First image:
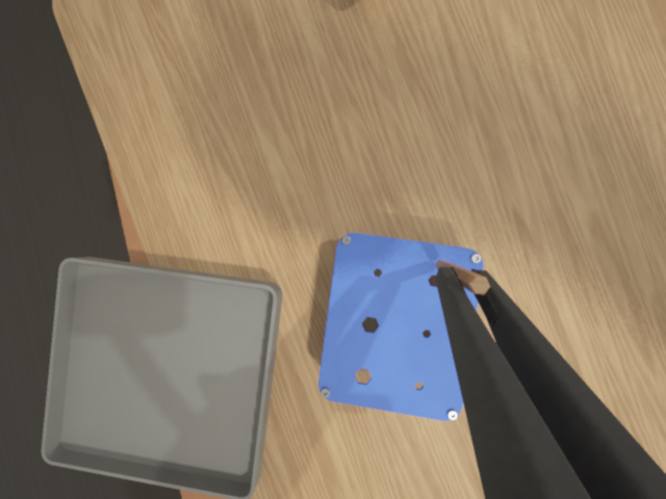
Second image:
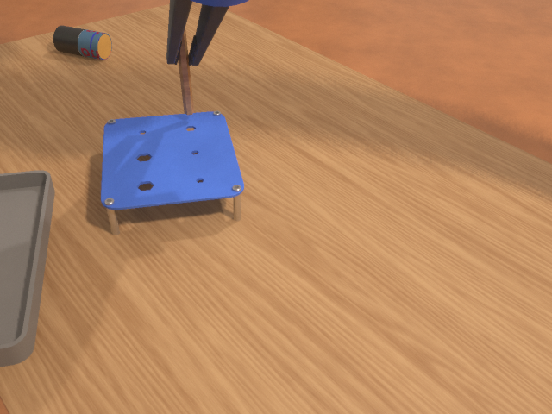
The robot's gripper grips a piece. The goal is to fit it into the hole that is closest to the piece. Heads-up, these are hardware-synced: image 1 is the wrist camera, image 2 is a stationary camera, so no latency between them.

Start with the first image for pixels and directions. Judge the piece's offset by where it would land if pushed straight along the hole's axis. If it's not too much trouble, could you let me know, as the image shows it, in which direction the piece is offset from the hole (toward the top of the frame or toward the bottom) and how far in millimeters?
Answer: Toward the top of the frame, 10 mm
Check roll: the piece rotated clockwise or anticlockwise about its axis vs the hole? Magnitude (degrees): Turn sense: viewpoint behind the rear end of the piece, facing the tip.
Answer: anticlockwise, 3°
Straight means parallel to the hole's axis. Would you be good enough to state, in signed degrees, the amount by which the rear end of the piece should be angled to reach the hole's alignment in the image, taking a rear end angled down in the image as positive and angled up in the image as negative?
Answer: -2°
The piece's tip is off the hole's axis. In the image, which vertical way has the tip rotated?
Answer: Up
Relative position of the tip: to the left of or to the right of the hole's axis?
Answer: right
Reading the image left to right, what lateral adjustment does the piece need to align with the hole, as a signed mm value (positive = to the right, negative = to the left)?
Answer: -2 mm
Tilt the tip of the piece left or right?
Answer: Left
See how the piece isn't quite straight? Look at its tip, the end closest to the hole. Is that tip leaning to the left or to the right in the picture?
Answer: Right
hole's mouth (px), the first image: [434, 281]
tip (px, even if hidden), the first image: [440, 265]
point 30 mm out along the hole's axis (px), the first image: [448, 289]
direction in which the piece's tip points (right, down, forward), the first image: [0.11, -0.05, 0.99]
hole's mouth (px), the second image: [190, 128]
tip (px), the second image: [189, 113]
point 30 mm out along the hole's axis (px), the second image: [187, 91]
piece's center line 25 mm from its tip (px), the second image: [185, 82]
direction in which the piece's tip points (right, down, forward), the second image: [-0.01, 0.75, 0.66]
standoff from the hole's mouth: 7 mm
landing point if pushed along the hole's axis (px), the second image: [189, 121]
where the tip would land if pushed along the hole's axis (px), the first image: [438, 264]
